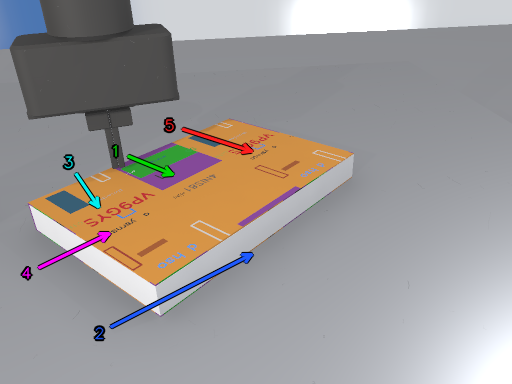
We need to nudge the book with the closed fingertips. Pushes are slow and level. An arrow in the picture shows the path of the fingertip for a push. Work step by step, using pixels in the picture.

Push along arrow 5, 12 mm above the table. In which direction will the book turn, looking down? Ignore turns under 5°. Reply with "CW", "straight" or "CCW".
Center of mass: (205, 188)
Path: (183, 129) to (251, 151)
Looking along the push, its line passes 73 mm left of the center of mass.
Pushing on the left turns it clockwise.
Answer: CW
